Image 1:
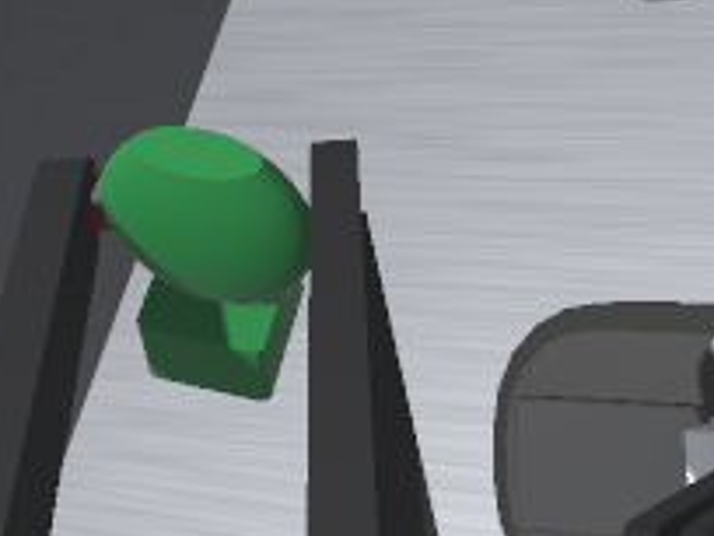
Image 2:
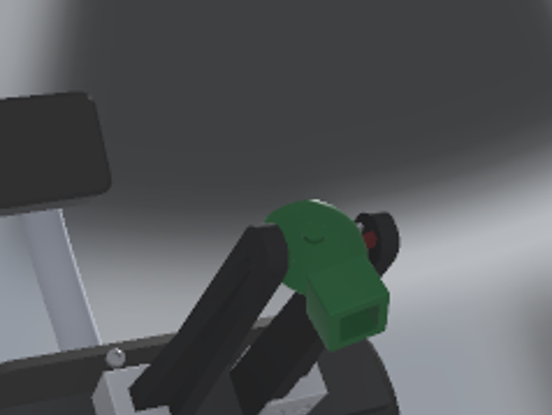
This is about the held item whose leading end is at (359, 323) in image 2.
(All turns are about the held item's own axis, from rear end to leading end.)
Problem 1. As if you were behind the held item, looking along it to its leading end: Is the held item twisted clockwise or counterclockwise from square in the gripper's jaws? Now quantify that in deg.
clockwise, 17 deg

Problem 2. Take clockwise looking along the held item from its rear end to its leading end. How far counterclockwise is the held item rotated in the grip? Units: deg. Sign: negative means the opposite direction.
-17
